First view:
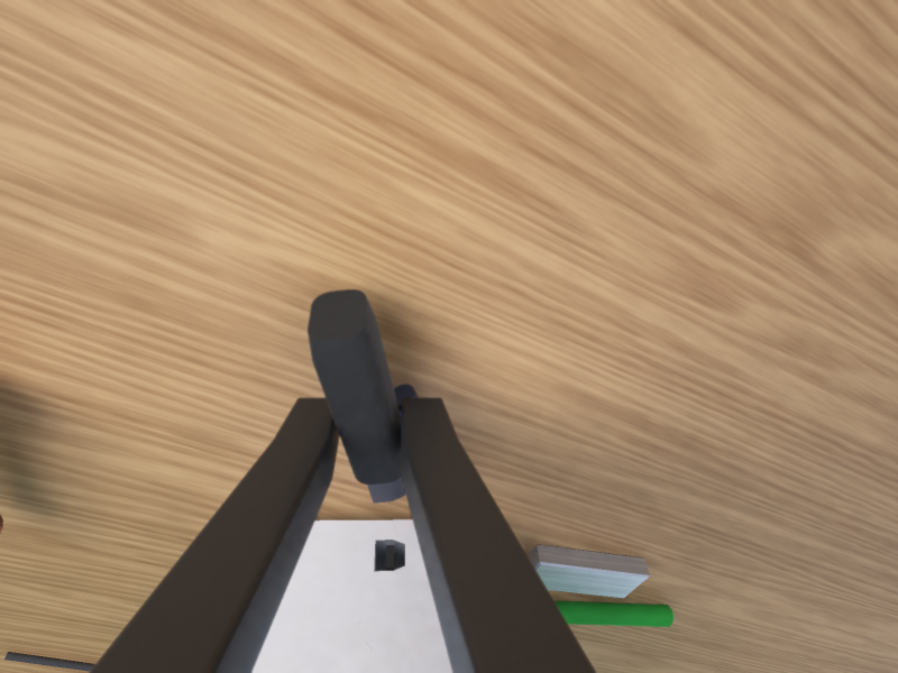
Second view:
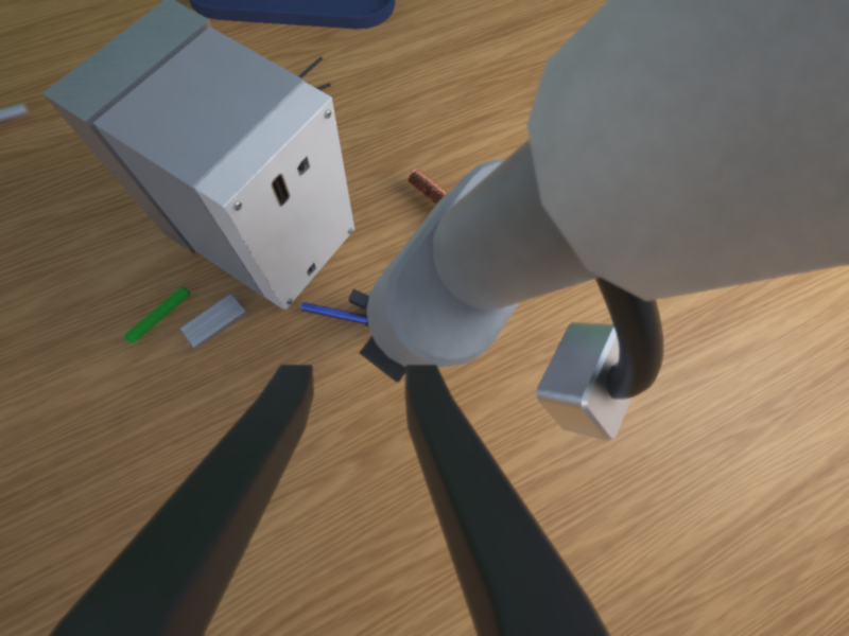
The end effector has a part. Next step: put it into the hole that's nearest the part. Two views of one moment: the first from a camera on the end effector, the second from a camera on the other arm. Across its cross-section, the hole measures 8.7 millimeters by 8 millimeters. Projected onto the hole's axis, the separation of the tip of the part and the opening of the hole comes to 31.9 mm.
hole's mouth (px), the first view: (390, 555)
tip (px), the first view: (389, 486)
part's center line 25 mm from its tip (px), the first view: (369, 419)
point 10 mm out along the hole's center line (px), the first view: (390, 536)
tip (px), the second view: (351, 295)
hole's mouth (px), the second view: (311, 269)
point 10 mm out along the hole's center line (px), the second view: (323, 277)
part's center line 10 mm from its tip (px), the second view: (365, 302)
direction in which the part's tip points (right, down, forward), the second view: [-0.91, -0.40, 0.13]
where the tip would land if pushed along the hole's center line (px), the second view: (311, 270)
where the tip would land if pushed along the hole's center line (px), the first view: (390, 554)
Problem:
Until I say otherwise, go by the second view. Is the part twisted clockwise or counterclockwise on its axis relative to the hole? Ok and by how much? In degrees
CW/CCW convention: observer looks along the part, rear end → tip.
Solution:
1° counterclockwise
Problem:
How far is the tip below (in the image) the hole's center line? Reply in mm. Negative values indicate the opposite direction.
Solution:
+0.1
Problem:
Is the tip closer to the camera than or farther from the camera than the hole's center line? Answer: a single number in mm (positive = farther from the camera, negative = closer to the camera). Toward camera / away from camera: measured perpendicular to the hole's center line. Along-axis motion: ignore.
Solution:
+0.3
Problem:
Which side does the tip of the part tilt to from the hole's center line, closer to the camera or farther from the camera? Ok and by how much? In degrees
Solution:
2° closer
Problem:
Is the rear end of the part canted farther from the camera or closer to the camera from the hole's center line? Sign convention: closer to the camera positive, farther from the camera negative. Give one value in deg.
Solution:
-2
